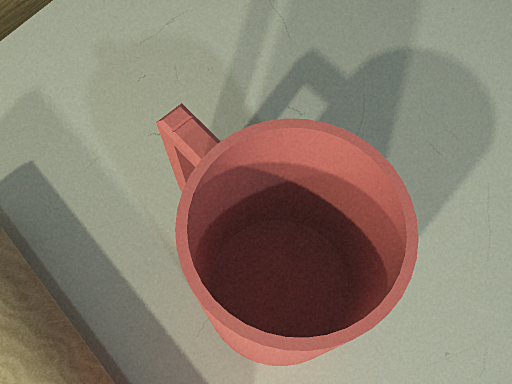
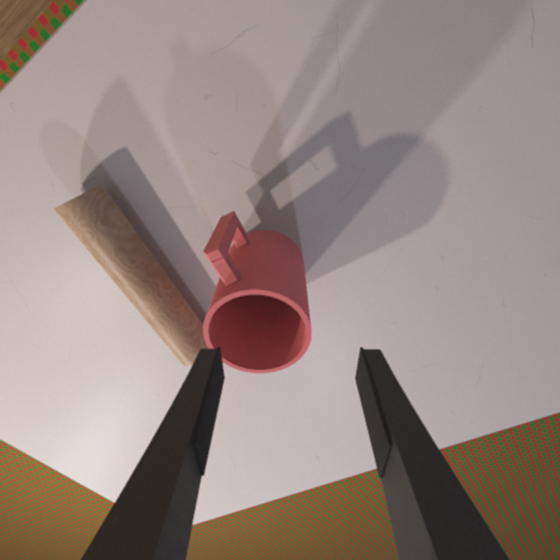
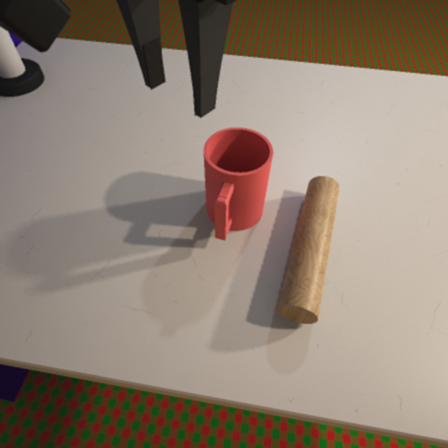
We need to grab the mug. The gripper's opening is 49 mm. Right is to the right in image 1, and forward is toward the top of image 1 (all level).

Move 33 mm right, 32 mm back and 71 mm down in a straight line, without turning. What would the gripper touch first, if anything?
Nothing
